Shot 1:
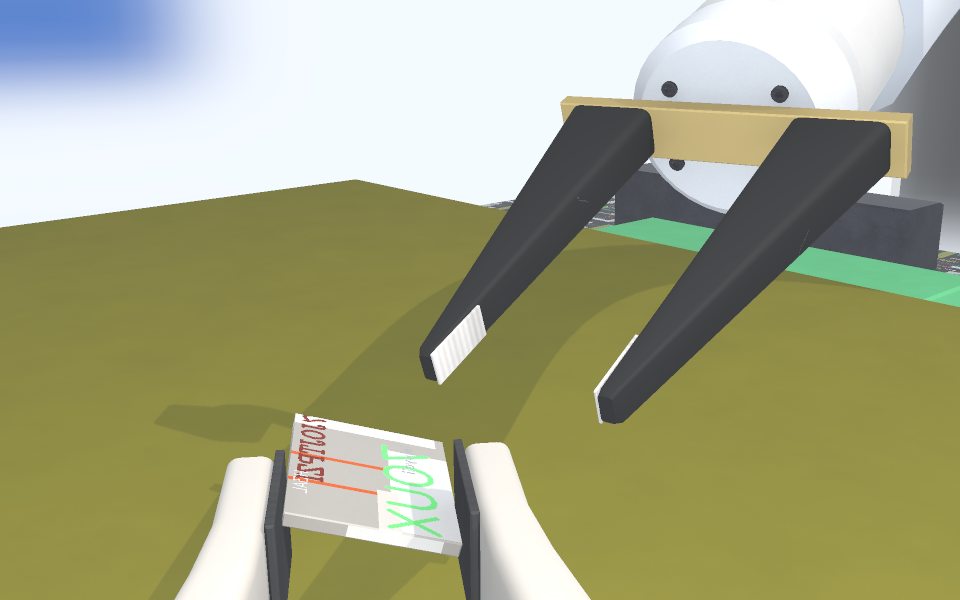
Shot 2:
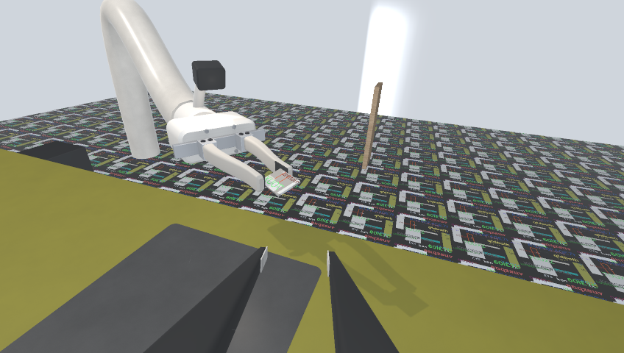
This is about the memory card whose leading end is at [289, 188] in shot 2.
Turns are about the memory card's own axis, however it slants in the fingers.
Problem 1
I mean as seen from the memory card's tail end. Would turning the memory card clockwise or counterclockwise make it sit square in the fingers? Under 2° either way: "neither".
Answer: Counterclockwise

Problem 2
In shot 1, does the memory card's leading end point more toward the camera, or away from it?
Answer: Away

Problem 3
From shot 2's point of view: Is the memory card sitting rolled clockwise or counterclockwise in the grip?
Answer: Counterclockwise
